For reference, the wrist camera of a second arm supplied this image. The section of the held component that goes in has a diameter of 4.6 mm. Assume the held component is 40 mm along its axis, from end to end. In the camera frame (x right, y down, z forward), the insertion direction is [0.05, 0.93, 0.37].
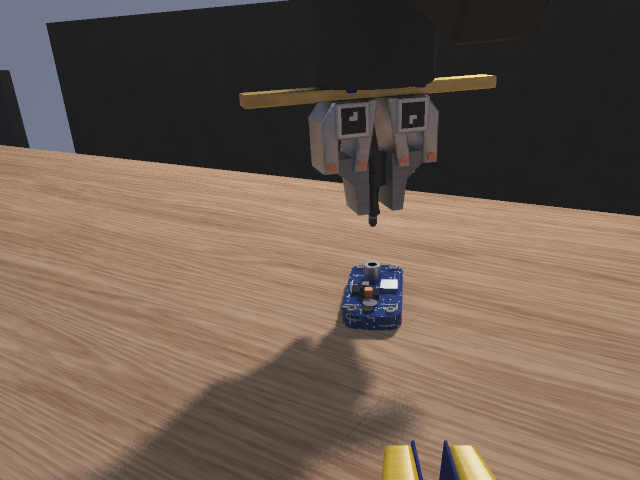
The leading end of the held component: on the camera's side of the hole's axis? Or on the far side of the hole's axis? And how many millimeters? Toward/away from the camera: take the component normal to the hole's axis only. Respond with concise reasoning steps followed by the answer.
Leading end at (372, 225), hole at (372, 264)
Gap along the axis ≈ 22.3 mm
Pushed straight in, it lands at (373, 263)
Its miss has a component of 1.1 px away from the camera
Scale that way ≈ 0.75 px/mm
Offset = 1.1 / 0.75 = 1.5 mm
Answer: far side, 1.5 mm
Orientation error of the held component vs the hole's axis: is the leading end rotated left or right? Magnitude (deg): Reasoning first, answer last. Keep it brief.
Leading end at (372, 225)
30 mm back along its center line: (373, 172)
If it were straight, that would be at (372, 171)
The difference has a component of 1.2 px right
At about 1.94 px/mm, that's 1.2 / 1.94 = 0.6 mm
Its back end leans asin(0.6 / 30) = 1° that way, so its leading end points left
Answer: left, 1 degree
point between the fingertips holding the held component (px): (374, 207)
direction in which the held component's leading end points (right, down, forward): [0.03, 0.91, 0.42]
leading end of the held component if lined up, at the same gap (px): (372, 226)
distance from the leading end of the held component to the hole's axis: 1.5 mm
